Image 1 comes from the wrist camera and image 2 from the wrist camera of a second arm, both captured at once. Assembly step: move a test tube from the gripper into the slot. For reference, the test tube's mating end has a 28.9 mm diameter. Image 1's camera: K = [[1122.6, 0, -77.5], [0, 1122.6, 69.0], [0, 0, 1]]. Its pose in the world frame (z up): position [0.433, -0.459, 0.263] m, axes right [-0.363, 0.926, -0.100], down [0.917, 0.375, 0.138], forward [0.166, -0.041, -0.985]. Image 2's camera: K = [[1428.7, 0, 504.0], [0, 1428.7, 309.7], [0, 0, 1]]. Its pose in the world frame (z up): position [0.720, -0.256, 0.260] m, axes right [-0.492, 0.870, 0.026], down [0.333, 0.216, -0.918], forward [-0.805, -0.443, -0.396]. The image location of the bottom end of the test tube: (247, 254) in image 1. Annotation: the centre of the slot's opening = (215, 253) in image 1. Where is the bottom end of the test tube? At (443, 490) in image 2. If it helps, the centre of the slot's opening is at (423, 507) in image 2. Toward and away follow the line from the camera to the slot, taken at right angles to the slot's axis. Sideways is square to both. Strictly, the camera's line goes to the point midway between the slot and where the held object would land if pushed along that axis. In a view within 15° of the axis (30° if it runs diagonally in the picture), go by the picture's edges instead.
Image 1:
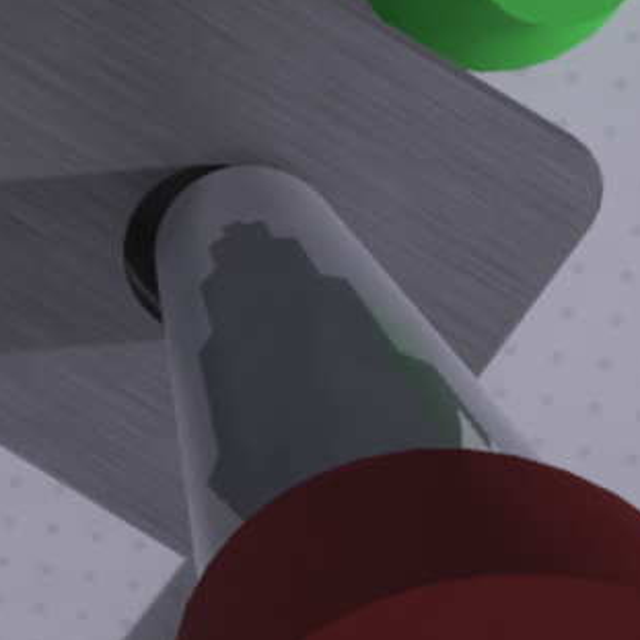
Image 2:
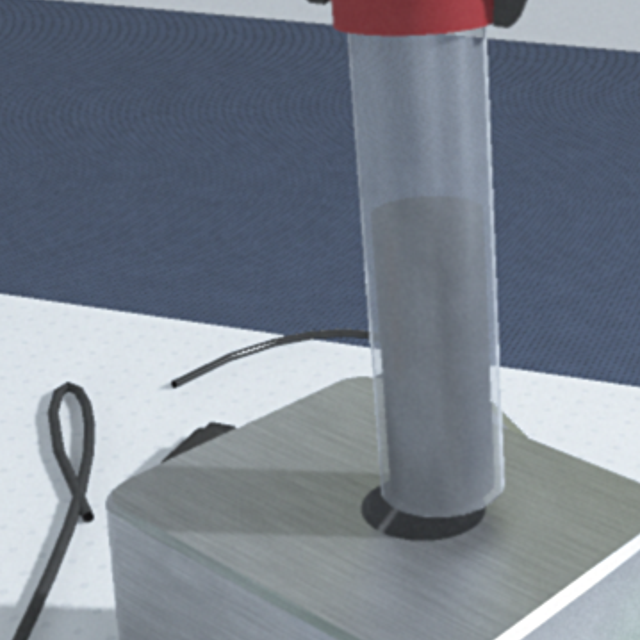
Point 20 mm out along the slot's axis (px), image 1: (236, 294)
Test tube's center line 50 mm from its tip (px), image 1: (298, 368)
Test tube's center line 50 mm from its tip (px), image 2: (431, 290)
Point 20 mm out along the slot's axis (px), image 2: (423, 432)
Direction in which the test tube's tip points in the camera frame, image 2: [0.04, 0.93, 0.35]
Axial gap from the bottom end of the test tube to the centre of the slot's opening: 4.3 mm
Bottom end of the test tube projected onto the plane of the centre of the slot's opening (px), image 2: (442, 506)
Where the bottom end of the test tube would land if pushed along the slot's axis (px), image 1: (242, 246)
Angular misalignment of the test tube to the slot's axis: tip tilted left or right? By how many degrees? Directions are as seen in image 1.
Right, 2°
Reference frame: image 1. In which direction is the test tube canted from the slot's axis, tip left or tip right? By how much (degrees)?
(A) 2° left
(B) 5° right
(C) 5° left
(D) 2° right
D
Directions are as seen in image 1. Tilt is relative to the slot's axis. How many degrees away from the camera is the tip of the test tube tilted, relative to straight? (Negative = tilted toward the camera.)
4°
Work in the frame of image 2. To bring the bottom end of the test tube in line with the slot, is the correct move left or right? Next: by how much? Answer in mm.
Left, 4.5 mm
